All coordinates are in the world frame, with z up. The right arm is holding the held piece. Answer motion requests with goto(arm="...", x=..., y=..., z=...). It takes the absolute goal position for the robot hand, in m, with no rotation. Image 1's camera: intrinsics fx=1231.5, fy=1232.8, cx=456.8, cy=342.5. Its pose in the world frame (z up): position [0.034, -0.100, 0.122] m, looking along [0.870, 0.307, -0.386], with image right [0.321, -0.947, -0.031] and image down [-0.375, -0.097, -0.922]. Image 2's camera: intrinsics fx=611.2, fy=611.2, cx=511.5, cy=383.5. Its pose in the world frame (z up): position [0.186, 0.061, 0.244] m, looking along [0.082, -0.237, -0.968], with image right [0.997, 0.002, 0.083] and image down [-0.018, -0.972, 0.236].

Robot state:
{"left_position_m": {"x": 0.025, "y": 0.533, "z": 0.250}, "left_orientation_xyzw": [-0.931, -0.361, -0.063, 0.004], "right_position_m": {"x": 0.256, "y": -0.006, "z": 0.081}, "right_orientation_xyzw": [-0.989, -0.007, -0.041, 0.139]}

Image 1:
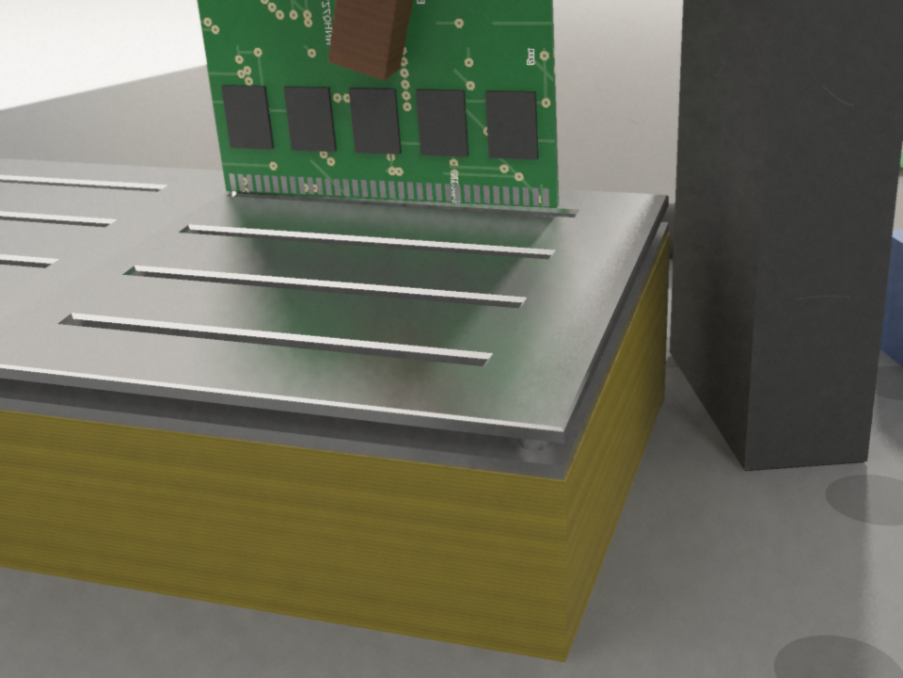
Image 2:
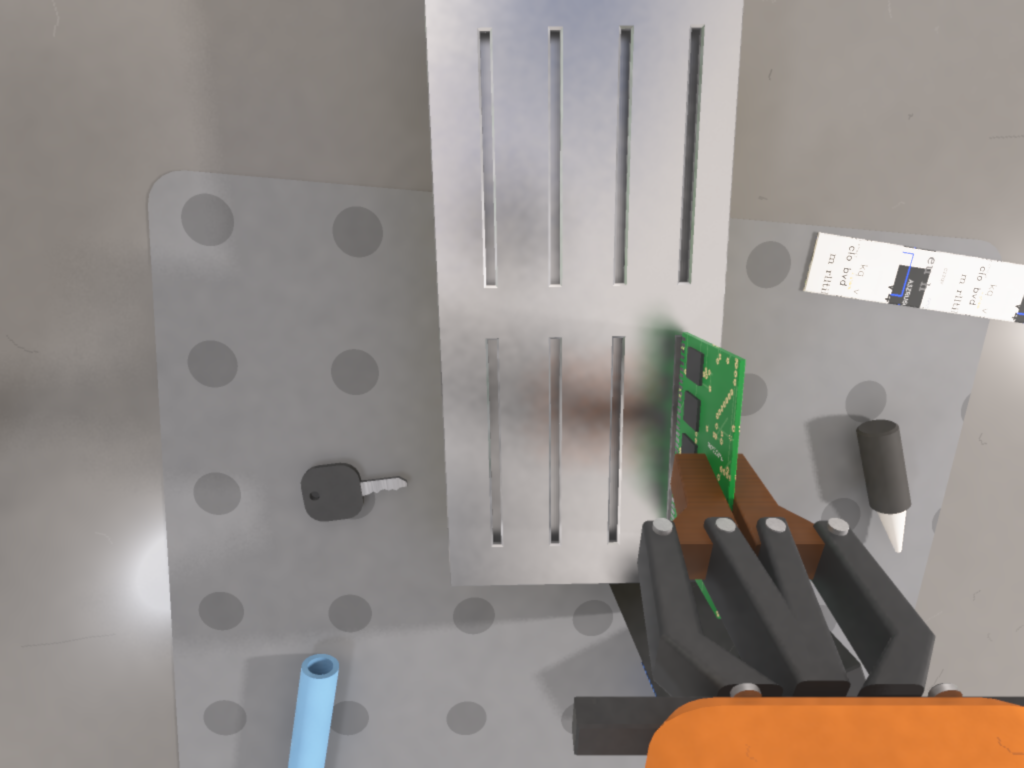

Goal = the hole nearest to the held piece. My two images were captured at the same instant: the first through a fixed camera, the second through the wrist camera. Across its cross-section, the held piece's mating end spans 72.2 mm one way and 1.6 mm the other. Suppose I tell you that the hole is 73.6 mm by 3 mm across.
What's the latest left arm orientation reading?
[-0.931, -0.361, -0.063, 0.004]
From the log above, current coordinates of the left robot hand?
{"x": 0.025, "y": 0.533, "z": 0.250}
